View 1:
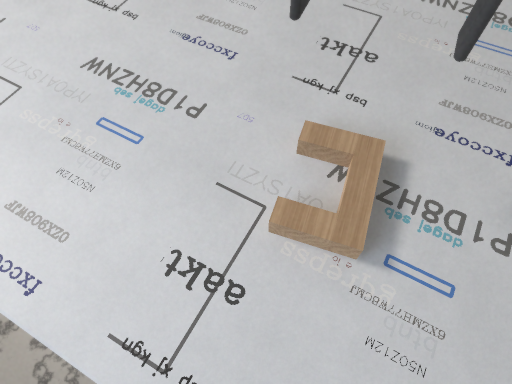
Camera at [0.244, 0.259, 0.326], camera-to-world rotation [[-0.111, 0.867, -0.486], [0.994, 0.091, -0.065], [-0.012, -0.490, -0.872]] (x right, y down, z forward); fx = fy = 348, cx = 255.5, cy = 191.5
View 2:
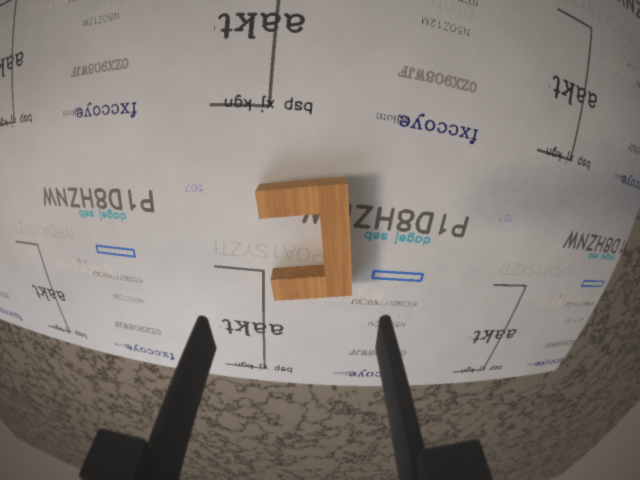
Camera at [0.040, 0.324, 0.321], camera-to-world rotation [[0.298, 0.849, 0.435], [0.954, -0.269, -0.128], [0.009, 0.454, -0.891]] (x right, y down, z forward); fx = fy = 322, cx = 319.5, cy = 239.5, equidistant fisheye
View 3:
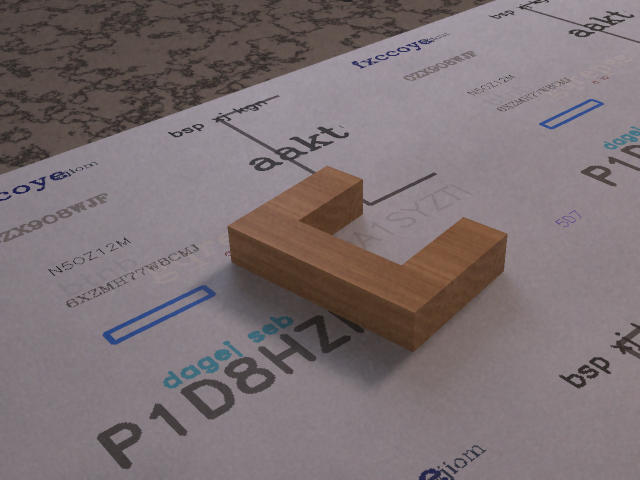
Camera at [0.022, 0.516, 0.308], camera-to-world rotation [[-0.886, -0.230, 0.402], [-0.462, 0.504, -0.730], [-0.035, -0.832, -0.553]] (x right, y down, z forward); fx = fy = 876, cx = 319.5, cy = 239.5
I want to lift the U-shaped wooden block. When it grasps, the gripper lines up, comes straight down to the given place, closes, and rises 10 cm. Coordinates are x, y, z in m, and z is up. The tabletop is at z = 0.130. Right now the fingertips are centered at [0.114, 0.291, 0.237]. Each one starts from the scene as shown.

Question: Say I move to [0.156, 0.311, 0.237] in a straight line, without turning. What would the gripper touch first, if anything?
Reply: Nothing

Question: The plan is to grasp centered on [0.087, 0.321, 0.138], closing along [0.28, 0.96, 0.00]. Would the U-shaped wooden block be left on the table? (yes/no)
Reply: yes

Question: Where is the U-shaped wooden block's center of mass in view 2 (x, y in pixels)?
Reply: [315, 241]

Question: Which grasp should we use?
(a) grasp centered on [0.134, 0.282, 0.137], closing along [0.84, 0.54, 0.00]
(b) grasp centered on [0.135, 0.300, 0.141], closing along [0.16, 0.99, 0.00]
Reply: (b)

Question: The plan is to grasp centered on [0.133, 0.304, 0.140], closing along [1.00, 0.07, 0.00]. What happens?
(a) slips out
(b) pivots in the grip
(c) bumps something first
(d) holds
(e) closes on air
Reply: c

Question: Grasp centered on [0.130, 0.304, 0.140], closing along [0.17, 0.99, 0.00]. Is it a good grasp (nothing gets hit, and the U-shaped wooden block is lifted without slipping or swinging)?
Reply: Yes
